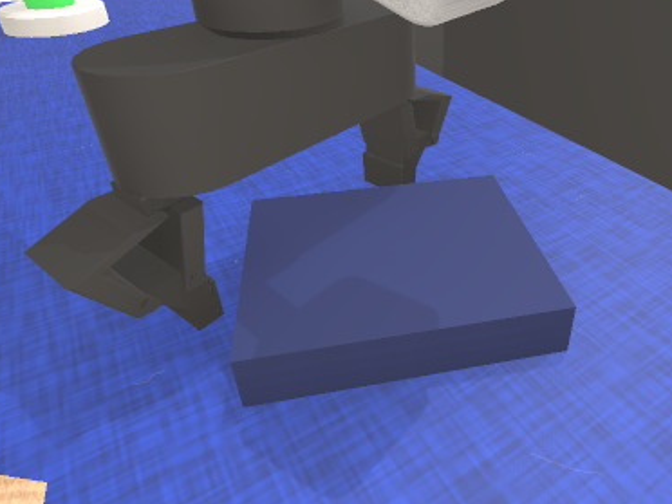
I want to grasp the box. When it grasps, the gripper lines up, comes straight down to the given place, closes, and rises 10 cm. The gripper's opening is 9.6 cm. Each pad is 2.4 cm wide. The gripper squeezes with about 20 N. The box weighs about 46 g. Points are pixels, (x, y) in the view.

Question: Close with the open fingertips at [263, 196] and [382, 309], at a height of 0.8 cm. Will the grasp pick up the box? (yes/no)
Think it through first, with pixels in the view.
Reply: Way in: a finger hits the box at [409, 272].
Answer: no
